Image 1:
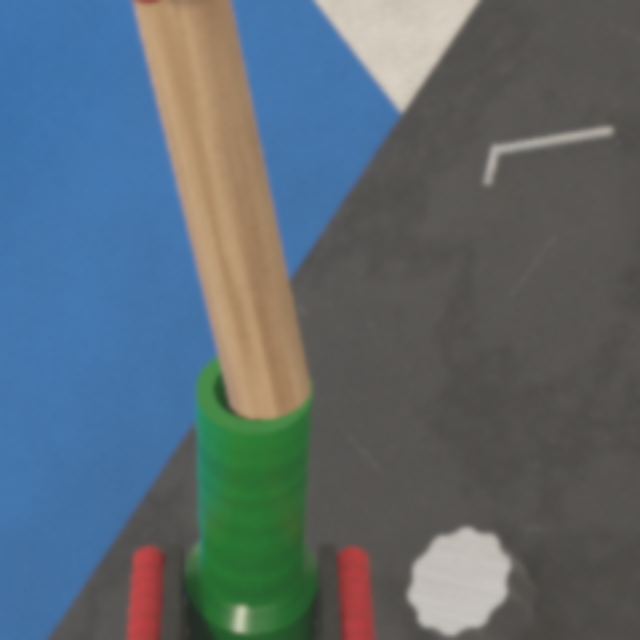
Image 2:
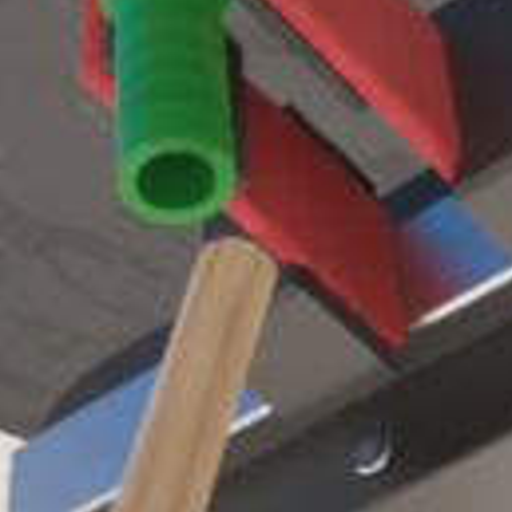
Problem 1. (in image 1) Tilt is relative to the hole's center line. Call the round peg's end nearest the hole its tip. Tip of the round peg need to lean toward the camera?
No
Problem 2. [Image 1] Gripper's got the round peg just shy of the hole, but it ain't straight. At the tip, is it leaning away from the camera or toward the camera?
Toward
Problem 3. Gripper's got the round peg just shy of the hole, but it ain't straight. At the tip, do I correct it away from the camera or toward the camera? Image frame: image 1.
Away
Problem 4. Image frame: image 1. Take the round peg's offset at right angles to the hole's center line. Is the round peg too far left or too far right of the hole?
right
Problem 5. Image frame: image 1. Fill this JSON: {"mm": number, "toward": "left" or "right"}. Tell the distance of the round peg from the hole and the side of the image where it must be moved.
{"mm": 1.3, "toward": "left"}
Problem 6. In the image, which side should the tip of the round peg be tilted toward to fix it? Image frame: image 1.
Left
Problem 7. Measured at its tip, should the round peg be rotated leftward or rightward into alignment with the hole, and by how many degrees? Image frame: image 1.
Leftward, 11°
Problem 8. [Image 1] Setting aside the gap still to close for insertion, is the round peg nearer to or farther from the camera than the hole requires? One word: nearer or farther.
nearer
